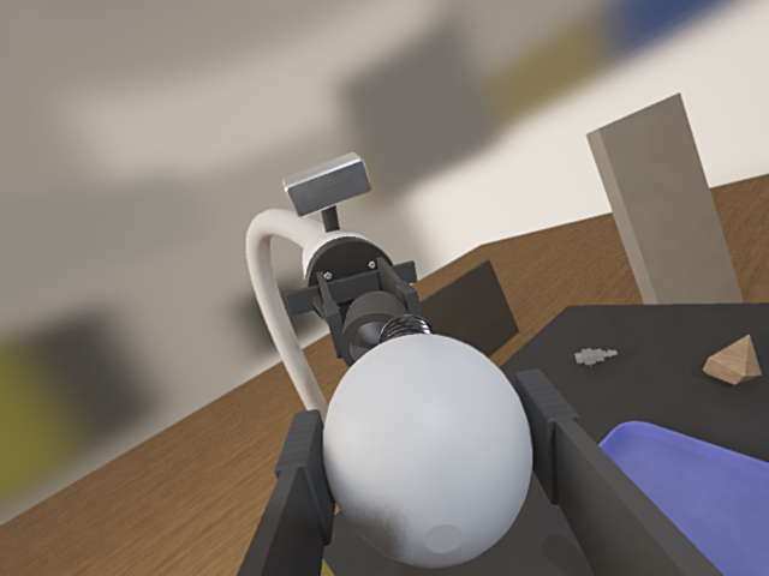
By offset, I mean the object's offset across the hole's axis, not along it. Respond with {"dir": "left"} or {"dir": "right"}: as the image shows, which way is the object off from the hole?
{"dir": "right"}
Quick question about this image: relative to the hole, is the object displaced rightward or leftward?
It's displaced rightward.
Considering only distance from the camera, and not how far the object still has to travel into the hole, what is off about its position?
It is too close to the camera
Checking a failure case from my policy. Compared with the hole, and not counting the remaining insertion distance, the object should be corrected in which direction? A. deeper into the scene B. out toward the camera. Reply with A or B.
A
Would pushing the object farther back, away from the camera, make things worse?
No
